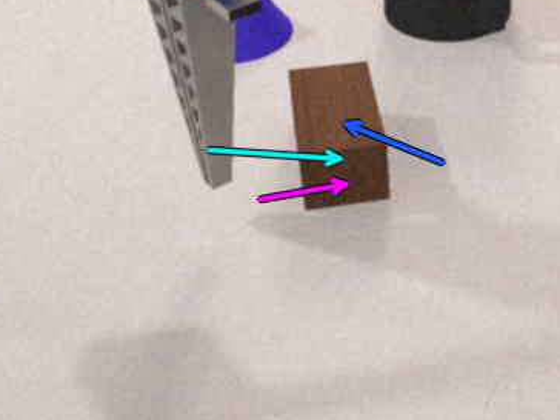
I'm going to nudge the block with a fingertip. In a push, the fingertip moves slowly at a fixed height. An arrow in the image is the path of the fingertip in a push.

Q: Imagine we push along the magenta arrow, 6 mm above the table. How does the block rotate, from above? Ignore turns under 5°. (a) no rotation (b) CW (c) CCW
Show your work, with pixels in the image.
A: The push goes from (260, 199) to (345, 184).
In the image, it goes mostly right.
The center of mass is at (337, 132). Projected to the push's height, it's at (338, 149).
The push's line passes below the center of mass.
Pushing right, below the center of mass, turns it counterclockwise.
Answer: c
